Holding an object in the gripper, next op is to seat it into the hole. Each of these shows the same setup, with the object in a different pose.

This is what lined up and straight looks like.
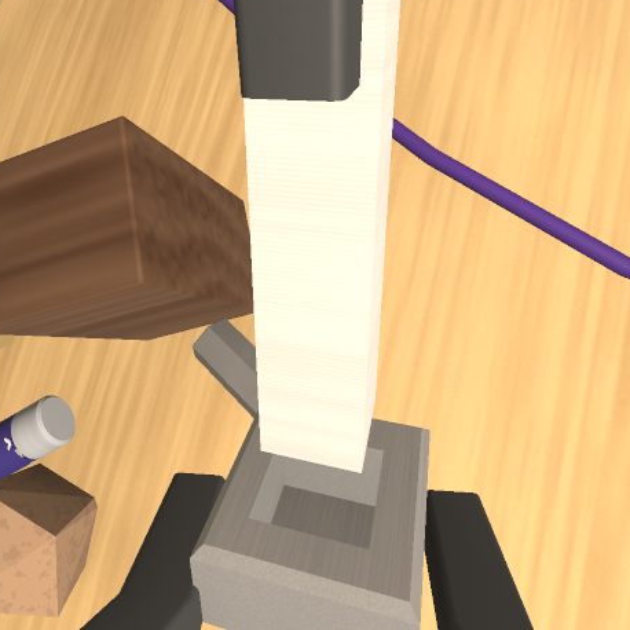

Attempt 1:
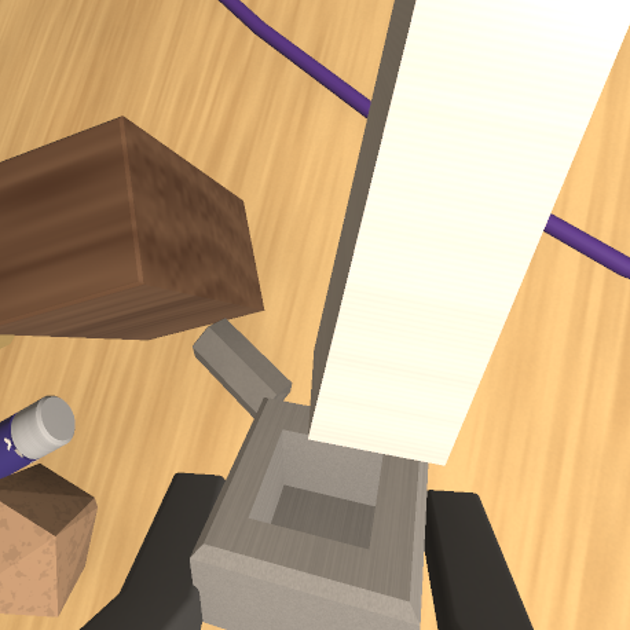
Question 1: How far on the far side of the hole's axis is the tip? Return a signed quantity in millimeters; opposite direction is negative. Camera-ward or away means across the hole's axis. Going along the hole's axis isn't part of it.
-12.5
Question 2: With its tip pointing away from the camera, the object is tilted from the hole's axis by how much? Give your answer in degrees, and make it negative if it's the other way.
1
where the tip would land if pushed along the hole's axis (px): [362, 563]

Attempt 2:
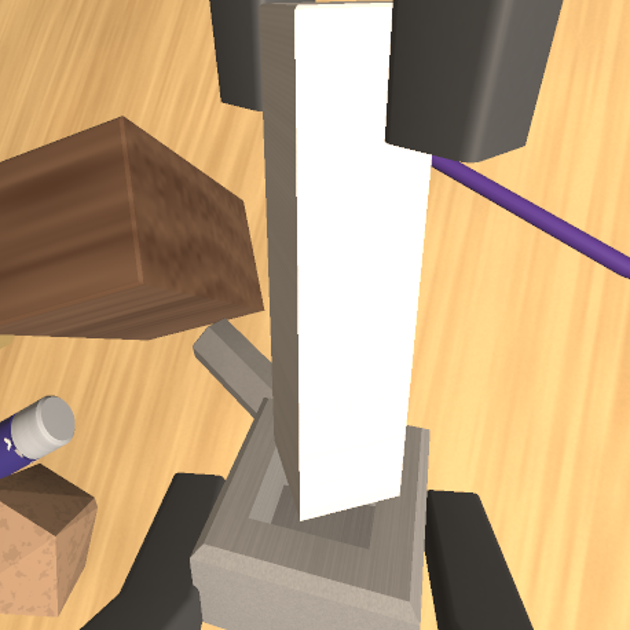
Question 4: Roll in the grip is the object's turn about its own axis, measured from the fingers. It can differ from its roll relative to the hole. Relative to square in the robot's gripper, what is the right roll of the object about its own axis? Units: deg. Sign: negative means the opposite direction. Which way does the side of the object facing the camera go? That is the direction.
-24
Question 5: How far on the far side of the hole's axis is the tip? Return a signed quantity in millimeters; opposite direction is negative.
-3.5
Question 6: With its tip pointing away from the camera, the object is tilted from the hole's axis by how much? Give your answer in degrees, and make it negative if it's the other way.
0
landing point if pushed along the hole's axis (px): [332, 502]

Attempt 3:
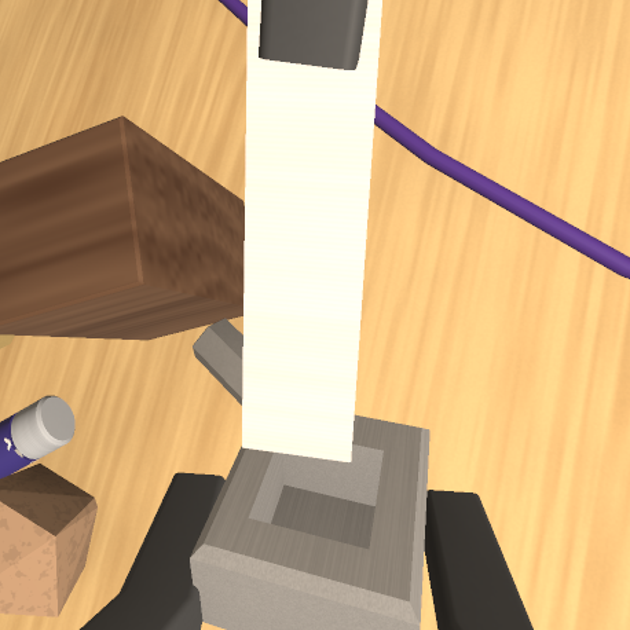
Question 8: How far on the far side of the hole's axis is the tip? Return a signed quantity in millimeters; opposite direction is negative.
-3.1
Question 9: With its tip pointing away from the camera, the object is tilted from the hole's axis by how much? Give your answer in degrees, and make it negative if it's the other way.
-10
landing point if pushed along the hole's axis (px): [303, 498]
